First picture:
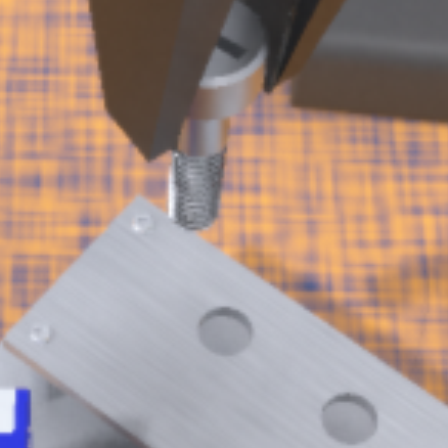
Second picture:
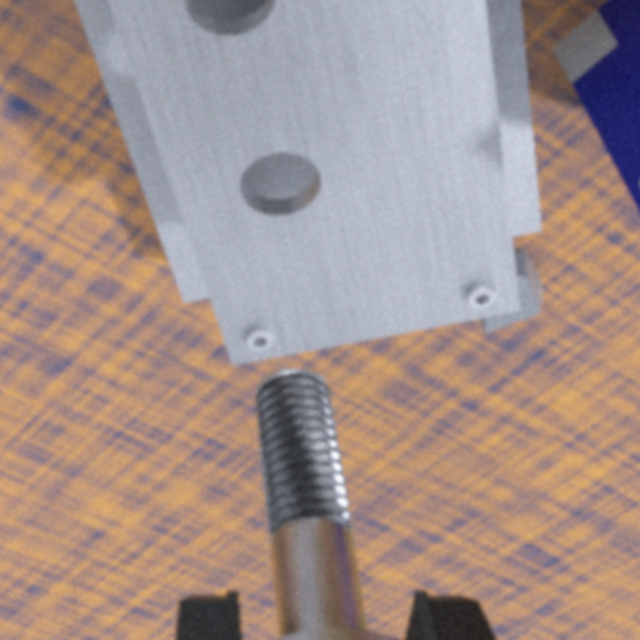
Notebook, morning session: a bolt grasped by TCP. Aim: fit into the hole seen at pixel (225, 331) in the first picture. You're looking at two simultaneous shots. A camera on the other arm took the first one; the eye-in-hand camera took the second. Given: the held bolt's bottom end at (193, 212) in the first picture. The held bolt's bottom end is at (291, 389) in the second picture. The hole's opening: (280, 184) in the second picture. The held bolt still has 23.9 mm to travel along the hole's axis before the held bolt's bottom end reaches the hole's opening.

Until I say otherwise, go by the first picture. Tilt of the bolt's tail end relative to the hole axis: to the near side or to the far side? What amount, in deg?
Far side, 2°

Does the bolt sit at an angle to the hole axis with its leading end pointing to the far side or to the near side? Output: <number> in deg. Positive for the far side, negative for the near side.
-2

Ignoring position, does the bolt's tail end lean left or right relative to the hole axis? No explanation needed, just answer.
Left

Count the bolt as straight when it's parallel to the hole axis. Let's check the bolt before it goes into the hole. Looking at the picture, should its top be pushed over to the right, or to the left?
Right

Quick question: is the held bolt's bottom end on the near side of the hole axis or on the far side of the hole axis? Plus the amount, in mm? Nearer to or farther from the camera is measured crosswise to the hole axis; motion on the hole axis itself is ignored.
Far side, 10 mm

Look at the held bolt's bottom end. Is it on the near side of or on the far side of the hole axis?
Far side

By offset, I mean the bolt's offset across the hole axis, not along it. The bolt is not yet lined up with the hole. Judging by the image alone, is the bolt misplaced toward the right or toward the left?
Toward the left
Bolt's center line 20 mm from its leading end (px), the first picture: (199, 142)
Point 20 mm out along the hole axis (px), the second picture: (296, 285)
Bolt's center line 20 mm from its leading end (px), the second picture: (309, 528)
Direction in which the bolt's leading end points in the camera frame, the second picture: [-0.01, -0.66, 0.75]
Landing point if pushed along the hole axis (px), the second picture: (274, 264)
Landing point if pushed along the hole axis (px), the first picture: (180, 279)

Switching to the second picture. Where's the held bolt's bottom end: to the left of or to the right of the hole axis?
Left

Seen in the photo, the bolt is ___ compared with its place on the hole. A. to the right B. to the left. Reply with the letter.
B
